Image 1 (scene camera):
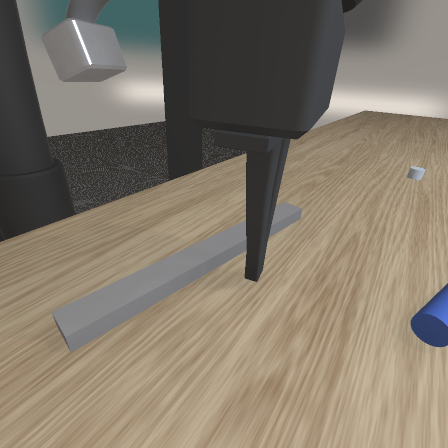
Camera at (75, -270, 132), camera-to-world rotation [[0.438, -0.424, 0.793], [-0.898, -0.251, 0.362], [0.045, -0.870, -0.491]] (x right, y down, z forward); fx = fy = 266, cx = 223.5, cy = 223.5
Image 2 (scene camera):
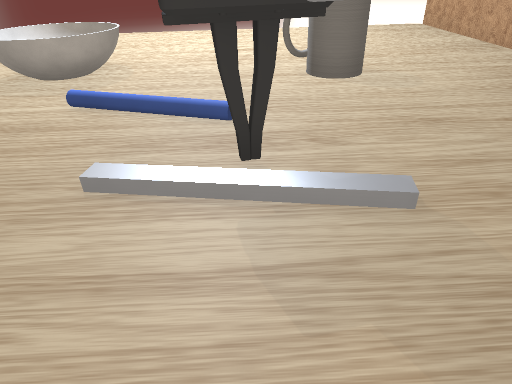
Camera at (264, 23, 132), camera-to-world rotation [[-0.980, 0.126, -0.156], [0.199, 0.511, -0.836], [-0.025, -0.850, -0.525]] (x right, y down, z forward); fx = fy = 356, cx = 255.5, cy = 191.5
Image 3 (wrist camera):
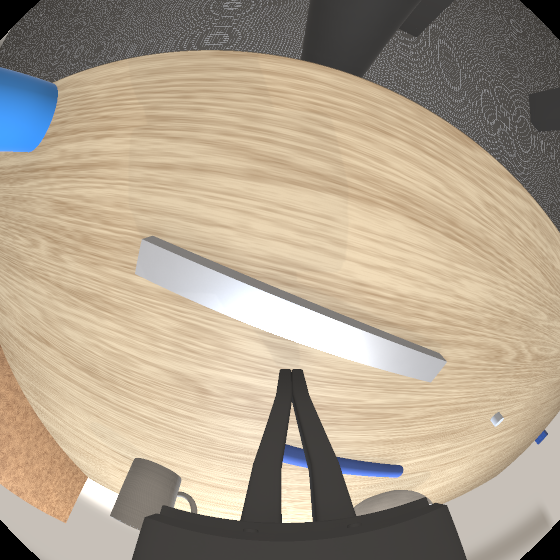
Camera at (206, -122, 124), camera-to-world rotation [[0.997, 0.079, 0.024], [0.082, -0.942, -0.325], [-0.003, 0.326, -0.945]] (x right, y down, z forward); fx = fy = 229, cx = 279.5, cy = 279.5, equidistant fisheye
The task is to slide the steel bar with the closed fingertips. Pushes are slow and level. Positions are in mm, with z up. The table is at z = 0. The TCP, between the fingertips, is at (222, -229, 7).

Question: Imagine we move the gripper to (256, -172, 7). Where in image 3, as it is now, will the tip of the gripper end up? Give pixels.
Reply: (360, 301)

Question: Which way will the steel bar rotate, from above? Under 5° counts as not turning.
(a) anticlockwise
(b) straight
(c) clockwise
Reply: a
